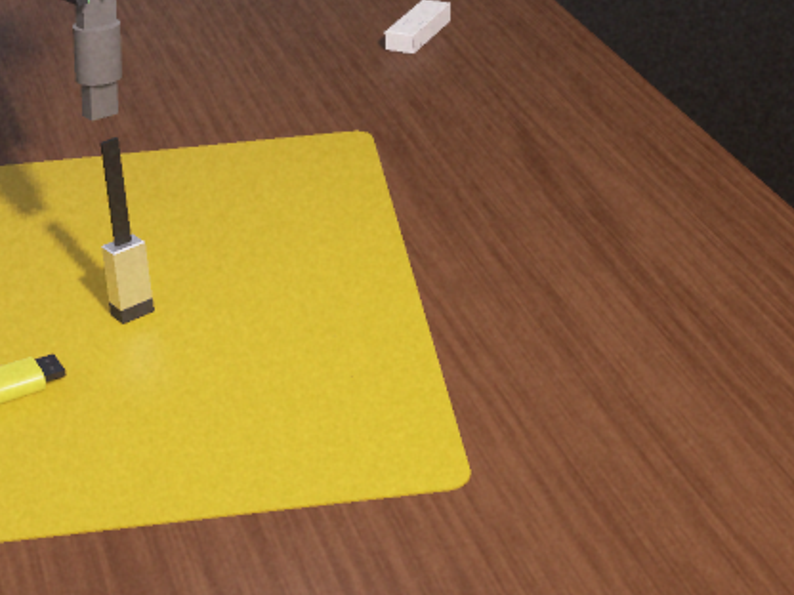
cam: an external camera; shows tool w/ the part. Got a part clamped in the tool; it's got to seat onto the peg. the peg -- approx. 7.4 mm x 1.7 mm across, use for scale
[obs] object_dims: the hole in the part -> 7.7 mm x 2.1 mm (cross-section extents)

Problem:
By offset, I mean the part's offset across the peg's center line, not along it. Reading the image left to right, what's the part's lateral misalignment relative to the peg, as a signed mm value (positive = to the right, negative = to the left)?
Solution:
-2.1 mm
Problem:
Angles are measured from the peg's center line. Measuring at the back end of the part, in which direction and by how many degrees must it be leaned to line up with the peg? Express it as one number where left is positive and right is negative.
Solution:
+5°
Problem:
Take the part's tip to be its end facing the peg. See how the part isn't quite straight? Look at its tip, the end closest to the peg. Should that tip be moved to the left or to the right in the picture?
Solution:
Right
